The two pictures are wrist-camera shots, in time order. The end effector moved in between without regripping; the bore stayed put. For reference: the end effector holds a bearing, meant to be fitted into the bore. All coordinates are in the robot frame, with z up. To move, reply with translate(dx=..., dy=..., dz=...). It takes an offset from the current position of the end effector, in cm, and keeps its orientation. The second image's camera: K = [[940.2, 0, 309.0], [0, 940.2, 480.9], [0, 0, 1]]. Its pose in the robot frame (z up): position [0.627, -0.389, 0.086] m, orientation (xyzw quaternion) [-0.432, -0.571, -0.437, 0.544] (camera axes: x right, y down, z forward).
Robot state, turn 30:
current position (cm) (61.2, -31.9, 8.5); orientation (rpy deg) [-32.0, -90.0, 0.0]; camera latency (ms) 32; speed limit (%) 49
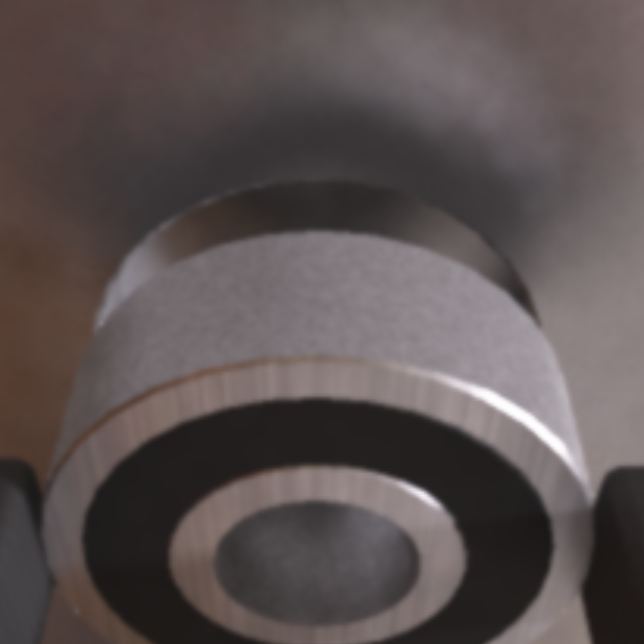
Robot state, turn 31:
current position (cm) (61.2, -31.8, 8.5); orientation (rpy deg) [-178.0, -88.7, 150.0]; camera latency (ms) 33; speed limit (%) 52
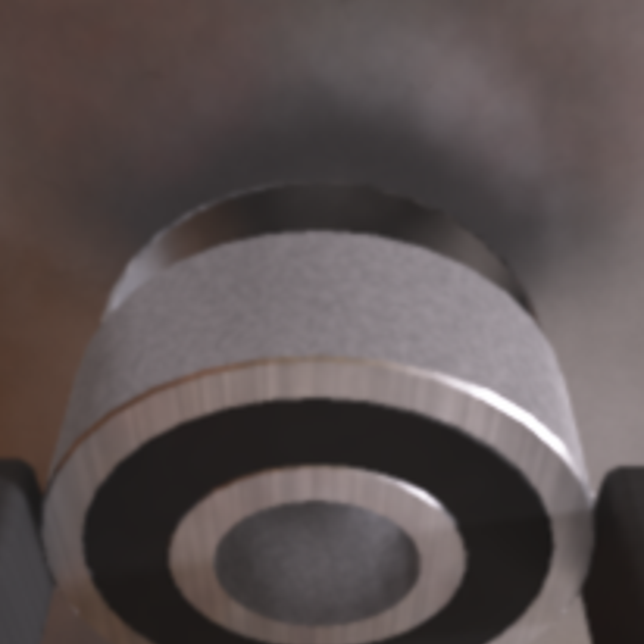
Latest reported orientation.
[-178.0, -88.7, 150.0]

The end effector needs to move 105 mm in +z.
translate(dx=0.0, dy=0.0, dz=10.5)
